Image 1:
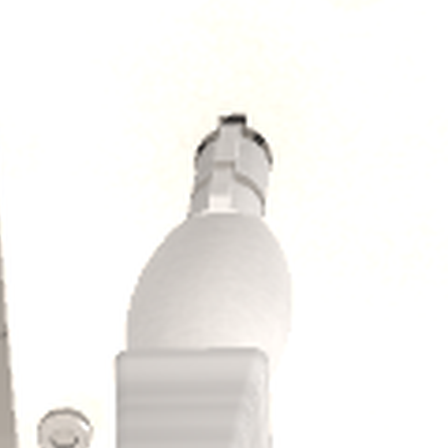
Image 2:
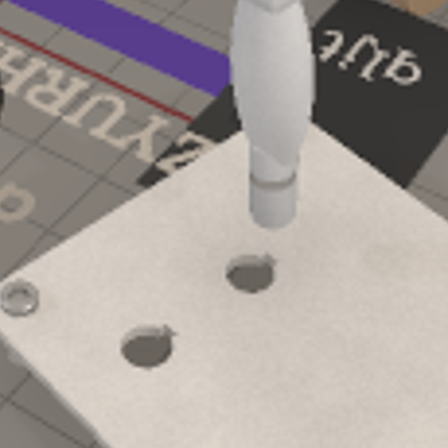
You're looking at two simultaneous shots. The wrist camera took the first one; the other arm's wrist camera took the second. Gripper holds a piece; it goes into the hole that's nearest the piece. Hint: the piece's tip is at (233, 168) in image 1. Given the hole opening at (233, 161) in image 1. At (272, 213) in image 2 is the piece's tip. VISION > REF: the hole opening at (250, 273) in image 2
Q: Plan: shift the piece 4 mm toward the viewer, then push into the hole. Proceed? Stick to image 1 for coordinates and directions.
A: No. That move goes the wrong way. Swing the piece's rear end 5.2 degrees to the right, pivoting on its tip. Move the piece 4 mm away from the viewer. Then push it straight in.

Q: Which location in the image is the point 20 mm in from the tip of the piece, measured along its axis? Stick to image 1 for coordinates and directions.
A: (217, 265)

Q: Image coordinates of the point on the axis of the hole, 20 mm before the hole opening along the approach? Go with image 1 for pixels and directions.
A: (237, 248)

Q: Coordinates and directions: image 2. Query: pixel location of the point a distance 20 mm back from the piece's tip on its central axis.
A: (272, 116)

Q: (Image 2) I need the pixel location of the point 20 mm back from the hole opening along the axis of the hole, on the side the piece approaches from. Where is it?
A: (258, 186)

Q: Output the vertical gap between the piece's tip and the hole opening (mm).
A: 11

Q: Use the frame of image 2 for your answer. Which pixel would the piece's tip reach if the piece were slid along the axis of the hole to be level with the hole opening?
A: (267, 260)

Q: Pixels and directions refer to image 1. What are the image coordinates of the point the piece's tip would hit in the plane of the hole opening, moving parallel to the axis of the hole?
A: (231, 124)
